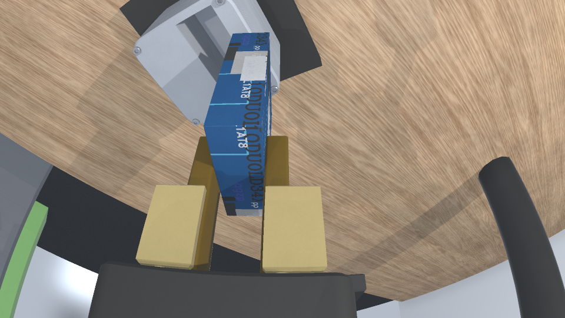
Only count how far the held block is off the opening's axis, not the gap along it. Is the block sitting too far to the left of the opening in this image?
No

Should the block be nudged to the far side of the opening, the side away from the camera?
No

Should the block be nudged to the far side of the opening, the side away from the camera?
No

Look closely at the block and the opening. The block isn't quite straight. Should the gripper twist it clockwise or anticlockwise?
anticlockwise

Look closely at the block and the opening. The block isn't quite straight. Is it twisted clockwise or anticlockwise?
clockwise
